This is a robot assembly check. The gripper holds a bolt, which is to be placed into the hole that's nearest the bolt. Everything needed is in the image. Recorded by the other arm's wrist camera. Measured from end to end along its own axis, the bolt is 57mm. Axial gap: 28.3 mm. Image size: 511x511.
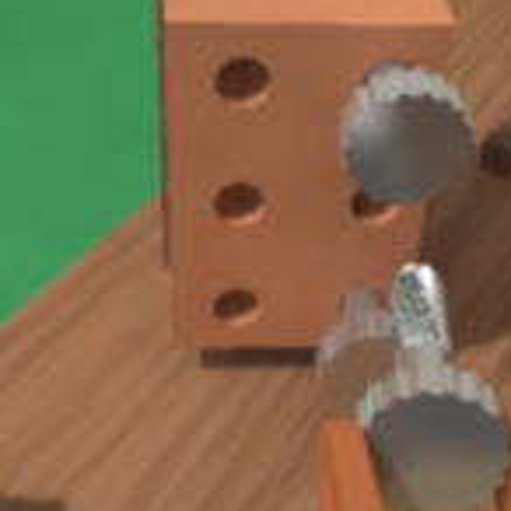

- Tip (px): [416, 286]
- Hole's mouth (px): [375, 203]
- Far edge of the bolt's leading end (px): [421, 308]
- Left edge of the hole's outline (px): [350, 209]
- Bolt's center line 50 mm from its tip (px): [429, 431]
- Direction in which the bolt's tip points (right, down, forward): [0.04, -0.53, 0.85]
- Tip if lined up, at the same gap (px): [395, 292]
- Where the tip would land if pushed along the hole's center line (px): [395, 198]

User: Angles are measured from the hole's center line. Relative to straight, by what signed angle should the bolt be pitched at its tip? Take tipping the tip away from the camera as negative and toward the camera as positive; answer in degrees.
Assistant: +16°

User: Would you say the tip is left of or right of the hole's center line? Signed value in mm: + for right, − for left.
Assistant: 4

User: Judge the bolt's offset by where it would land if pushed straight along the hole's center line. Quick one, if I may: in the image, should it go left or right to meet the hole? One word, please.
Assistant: left

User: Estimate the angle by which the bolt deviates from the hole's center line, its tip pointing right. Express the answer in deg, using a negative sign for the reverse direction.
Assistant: 4
